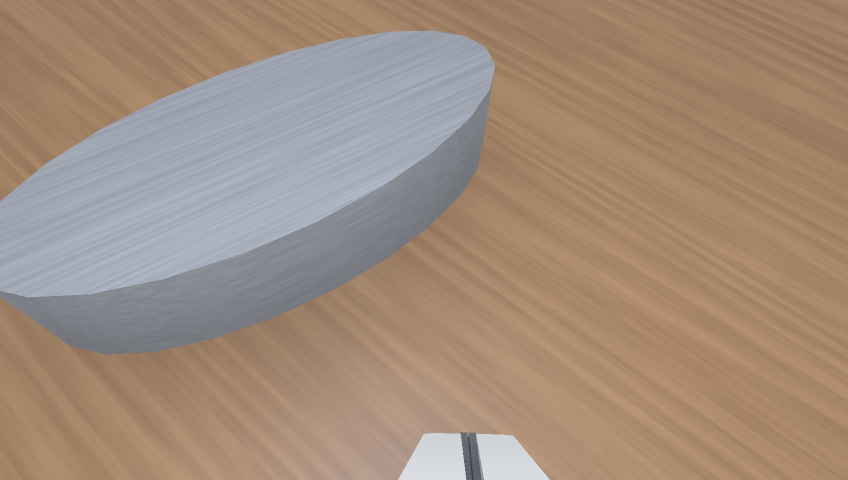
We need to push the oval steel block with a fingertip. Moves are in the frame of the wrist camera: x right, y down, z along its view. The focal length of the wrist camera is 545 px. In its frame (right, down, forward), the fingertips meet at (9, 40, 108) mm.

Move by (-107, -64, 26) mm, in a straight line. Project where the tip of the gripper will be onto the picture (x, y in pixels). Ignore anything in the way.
(25, 143)

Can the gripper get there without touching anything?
No

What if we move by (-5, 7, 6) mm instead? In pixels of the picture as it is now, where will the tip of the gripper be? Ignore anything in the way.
(438, 463)

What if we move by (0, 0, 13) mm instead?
(462, 421)

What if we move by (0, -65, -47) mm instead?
(500, 17)

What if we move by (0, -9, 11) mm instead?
(463, 383)
